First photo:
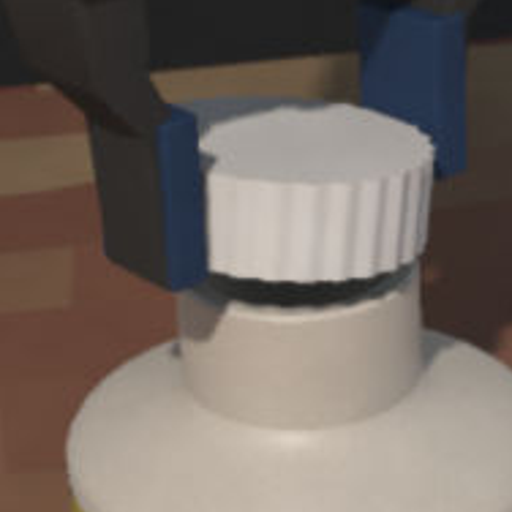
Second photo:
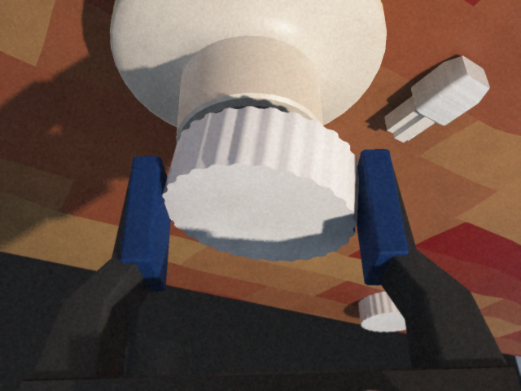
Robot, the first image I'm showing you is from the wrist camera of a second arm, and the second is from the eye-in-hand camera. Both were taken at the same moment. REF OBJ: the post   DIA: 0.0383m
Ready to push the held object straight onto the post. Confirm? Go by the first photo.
Not yet. Swing the held object's rear end 7° left and 6° to the near side, pivoting on its leading end. Shift the held object 2.8 mm right and 2.7 mm to the far side. Then slide it straight on.
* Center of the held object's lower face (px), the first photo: (275,228)
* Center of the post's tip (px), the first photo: (295,260)
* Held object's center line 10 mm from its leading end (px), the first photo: (279,168)
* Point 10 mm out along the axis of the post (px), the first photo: (292,203)
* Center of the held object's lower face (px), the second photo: (266,167)
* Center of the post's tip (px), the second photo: (250,146)
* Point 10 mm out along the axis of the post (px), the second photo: (251,178)
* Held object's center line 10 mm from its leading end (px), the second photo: (261,201)
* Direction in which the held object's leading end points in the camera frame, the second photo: [0.14, -0.85, 0.51]
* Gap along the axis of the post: 7.1 mm
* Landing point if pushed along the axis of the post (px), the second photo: (265,145)
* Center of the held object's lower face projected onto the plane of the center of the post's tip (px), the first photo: (277,269)
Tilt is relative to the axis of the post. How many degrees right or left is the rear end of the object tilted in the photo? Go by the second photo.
9° left.
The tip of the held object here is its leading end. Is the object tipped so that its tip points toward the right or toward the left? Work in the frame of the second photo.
Its tip points toward the right.
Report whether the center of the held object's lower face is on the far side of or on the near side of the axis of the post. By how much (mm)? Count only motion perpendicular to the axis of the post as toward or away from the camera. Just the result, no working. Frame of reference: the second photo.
0.2 mm to the near side
